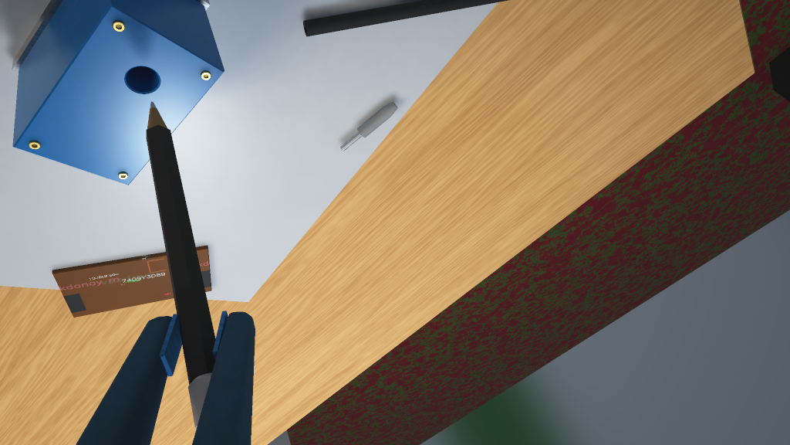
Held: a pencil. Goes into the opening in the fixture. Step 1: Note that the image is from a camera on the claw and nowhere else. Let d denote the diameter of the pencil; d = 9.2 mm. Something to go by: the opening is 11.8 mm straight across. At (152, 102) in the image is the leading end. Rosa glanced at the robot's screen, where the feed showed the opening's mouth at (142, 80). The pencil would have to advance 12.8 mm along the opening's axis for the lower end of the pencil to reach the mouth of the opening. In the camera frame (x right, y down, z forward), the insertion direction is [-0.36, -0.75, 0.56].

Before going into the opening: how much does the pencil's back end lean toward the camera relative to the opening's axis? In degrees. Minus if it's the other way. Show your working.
If it were straight, the pencil would be seen about 37° from end-on
It's seen about 38° from end-on
Its back end leans 38 - 37 = 1° away from the camera, so its leading end points toward the camera
Answer: -1
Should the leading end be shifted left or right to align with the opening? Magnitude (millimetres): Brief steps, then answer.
Leading end at (152, 102), opening at (142, 80)
Gap along the axis ≈ 12.8 mm
Pushed straight in, it lands at (148, 82)
Its miss has a component of 5.5 px right
Scale that way ≈ 2.78 px/mm
Offset = 5.5 / 2.78 = 2.0 mm
Answer: left, 2.0 mm
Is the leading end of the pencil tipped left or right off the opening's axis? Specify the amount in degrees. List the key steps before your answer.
Leading end at (152, 102)
50 mm back along its center line: (170, 198)
If it were straight, that would be at (167, 196)
The difference has a component of 2.8 px right
At about 3.31 px/mm, that's 2.8 / 3.31 = 0.8 mm
Its back end leans asin(0.8 / 50) = 1° that way, so its leading end points left
Answer: left, 1 degree
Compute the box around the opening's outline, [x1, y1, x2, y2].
[126, 67, 159, 92]
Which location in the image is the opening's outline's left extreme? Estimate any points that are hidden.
(126, 80)
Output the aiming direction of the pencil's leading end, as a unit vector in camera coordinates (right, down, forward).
[-0.37, -0.76, 0.54]
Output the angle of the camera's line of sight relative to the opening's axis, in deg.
34 degrees
